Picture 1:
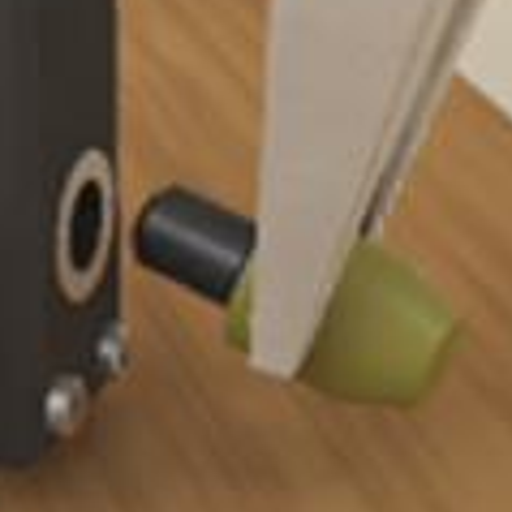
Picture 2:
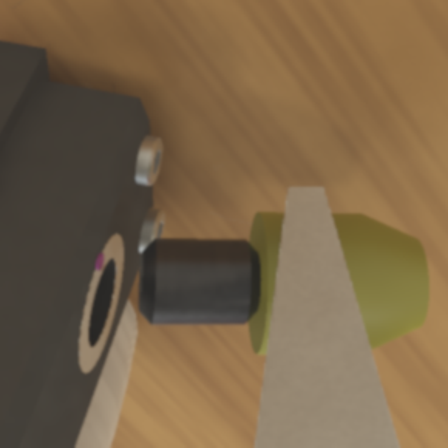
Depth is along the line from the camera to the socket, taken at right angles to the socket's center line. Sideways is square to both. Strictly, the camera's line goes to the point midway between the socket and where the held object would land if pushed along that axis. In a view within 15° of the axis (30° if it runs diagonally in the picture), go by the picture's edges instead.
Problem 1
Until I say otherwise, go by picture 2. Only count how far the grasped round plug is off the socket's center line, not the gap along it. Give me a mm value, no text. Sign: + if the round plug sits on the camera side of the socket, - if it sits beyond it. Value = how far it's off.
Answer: 4.2
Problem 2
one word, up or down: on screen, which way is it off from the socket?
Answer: up
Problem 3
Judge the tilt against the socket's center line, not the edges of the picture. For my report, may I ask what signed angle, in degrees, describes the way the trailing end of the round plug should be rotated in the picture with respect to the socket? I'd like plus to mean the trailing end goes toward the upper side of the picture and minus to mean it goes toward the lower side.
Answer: -11°
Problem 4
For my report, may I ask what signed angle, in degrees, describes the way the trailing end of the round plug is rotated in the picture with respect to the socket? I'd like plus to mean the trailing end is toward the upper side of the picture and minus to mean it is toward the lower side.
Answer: +11°
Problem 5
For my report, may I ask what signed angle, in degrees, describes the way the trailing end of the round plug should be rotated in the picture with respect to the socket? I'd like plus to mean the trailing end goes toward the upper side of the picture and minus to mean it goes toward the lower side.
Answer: -11°
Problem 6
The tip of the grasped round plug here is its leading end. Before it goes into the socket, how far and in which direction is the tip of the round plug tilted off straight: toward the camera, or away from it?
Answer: 15° toward the camera
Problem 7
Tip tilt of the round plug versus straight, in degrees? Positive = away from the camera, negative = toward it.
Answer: -15°
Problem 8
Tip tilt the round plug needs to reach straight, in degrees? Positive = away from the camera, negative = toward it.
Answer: +15°
